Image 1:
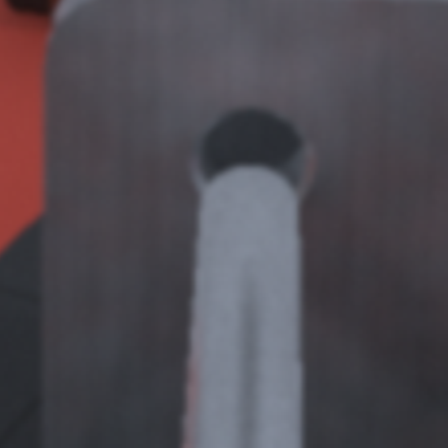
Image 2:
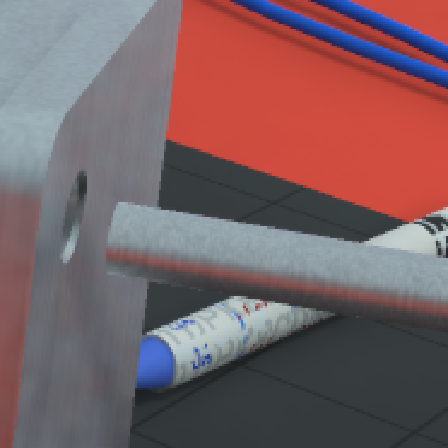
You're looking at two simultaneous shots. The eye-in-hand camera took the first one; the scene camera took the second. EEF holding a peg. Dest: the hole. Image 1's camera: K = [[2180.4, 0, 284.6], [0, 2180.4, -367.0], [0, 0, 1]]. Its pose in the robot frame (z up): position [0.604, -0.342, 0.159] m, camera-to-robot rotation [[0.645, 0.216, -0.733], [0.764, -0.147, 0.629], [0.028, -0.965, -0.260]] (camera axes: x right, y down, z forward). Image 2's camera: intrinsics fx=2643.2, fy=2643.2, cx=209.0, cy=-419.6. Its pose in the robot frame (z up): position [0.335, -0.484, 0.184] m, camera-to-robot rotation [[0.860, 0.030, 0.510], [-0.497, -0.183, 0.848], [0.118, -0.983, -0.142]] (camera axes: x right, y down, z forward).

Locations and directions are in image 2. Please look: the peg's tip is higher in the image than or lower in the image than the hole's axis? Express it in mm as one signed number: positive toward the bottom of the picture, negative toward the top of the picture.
1.5
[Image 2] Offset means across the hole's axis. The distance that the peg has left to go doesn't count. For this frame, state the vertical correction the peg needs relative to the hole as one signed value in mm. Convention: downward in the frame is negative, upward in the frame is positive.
+1.5 mm
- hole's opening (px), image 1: (252, 163)
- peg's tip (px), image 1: (249, 210)
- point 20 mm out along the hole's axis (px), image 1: (242, 294)
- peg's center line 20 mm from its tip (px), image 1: (245, 347)
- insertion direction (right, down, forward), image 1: [0.02, -0.26, 0.97]
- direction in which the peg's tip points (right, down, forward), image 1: [0.00, -0.25, 0.97]
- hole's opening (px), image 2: (74, 216)
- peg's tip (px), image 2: (113, 237)
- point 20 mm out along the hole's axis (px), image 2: (245, 249)
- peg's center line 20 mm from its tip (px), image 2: (286, 267)
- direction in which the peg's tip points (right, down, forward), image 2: [-0.98, -0.13, 0.16]
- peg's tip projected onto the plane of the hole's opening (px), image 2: (72, 229)
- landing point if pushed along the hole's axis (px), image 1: (251, 180)
